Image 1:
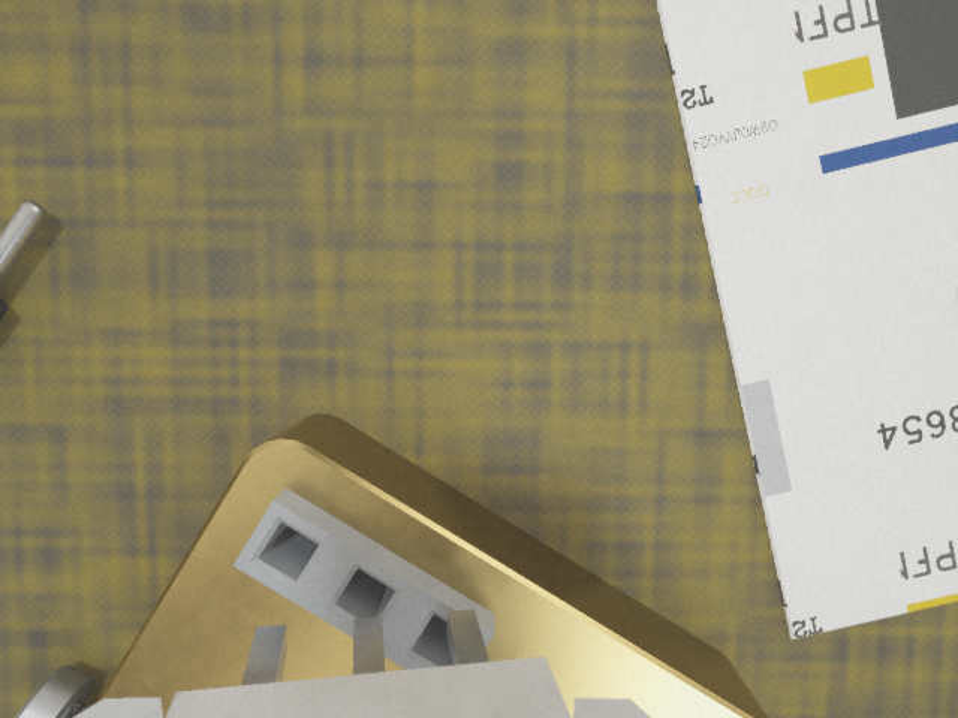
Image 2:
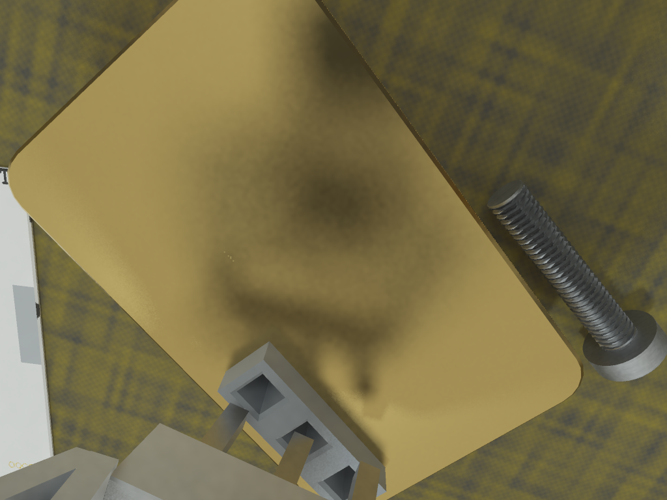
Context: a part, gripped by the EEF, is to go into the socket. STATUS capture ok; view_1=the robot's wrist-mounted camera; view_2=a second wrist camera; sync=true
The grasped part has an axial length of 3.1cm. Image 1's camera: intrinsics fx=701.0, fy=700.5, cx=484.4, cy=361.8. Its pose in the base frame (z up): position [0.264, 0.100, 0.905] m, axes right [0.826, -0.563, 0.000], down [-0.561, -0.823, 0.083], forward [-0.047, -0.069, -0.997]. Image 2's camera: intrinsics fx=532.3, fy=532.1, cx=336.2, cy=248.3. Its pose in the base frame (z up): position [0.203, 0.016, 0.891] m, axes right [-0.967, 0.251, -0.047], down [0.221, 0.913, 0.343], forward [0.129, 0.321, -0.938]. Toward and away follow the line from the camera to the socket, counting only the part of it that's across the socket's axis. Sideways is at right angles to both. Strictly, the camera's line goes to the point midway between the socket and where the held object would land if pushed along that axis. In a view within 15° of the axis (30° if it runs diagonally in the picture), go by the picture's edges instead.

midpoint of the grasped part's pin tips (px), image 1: (368, 630)
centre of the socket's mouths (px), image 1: (364, 600)
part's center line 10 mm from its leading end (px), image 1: (369, 678)
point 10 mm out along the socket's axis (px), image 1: (349, 635)
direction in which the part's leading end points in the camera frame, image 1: [-0.17, -0.19, 0.97]
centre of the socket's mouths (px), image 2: (304, 443)
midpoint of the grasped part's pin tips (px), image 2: (300, 444)
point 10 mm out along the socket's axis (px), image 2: (297, 486)
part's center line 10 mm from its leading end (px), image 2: (285, 480)
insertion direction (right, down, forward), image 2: [0.05, -0.34, 0.94]
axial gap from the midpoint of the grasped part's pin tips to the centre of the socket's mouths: 3.6 mm
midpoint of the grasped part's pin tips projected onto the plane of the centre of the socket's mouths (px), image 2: (303, 430)
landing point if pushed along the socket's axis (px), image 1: (372, 618)
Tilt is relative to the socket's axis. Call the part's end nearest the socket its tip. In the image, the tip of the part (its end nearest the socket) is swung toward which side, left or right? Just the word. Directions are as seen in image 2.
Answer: right
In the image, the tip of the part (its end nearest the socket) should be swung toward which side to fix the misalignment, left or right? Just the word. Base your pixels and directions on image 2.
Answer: left
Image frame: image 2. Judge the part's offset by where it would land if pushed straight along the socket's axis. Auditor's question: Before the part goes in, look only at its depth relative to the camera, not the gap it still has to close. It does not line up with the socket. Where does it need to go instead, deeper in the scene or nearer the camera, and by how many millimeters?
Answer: Deeper in the scene, 2.7 mm
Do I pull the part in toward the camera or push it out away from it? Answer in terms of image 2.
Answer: Push it out away from the camera, 2.7 mm.
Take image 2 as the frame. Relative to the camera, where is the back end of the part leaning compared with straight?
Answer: Toward the camera
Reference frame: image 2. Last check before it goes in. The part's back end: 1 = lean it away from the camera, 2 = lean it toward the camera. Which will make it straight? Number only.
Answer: 1
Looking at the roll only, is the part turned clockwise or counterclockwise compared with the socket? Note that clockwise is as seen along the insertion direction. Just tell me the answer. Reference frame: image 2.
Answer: counterclockwise
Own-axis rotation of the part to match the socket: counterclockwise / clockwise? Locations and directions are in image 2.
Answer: clockwise
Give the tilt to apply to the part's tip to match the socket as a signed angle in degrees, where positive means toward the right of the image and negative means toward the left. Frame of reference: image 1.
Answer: +11°
